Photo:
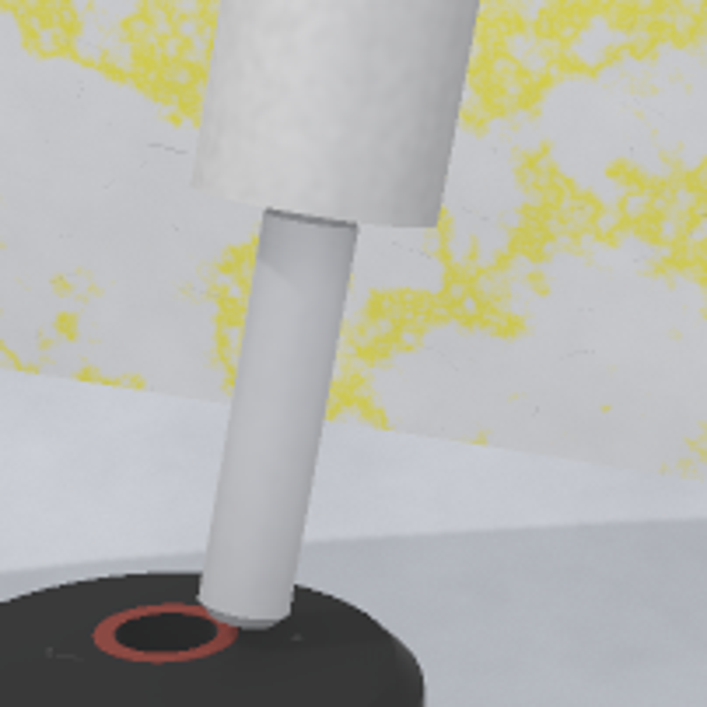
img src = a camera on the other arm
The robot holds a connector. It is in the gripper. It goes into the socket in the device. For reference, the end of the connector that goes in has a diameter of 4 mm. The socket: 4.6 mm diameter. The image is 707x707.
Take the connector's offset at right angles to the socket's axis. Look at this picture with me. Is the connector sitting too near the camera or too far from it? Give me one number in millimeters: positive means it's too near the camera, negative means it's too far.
+0.7 mm
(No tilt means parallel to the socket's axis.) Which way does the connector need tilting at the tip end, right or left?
Right
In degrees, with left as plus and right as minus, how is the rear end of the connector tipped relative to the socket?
-12°
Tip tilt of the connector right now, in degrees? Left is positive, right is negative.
+12°
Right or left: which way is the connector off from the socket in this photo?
It's off to the right.
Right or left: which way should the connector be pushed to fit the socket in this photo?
It should be pushed to the left.
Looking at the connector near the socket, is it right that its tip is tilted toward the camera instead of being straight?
Yes
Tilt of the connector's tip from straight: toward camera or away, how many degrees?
Toward, 6°
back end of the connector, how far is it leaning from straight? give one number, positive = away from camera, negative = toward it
+6°
